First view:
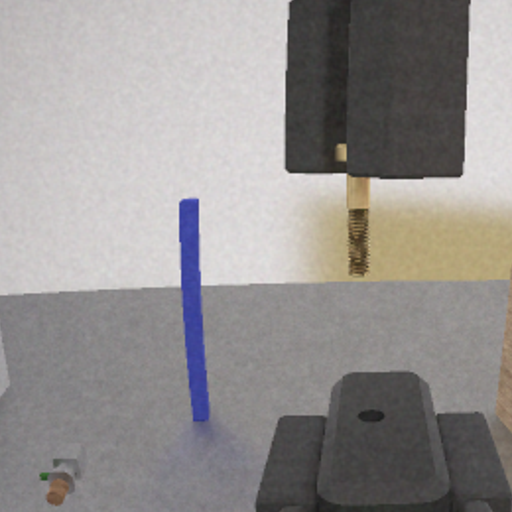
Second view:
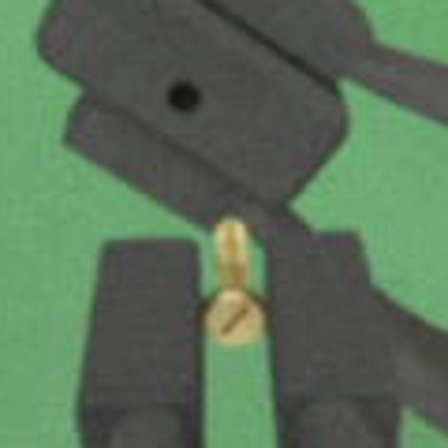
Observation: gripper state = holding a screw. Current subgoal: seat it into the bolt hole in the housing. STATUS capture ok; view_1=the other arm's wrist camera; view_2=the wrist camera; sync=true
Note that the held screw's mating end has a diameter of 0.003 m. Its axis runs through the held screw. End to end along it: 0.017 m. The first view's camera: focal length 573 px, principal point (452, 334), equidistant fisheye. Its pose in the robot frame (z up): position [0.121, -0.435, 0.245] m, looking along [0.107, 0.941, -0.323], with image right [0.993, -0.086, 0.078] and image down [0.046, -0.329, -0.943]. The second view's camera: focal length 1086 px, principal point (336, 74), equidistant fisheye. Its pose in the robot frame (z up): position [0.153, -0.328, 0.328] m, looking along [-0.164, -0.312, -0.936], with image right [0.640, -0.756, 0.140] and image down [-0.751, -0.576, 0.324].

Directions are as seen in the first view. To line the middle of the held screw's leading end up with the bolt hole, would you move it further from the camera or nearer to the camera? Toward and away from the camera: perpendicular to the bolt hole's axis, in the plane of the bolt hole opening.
Further
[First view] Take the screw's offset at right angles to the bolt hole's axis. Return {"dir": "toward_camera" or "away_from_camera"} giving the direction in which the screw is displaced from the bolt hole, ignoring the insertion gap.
{"dir": "toward_camera"}
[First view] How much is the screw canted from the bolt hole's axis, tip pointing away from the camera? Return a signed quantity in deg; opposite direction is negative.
0
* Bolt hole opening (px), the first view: (371, 416)
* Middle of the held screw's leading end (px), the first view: (359, 274)
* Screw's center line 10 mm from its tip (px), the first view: (358, 196)
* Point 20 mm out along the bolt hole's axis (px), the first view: (368, 289)
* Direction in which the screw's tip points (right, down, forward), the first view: [-0.03, 0.94, 0.33]
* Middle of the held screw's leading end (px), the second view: (230, 231)
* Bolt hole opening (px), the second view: (183, 97)
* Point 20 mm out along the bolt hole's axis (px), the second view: (179, 171)
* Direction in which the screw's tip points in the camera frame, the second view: [-0.11, -0.36, 0.93]
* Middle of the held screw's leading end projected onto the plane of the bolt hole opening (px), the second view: (226, 135)
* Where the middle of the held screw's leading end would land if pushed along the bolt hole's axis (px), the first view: (364, 439)
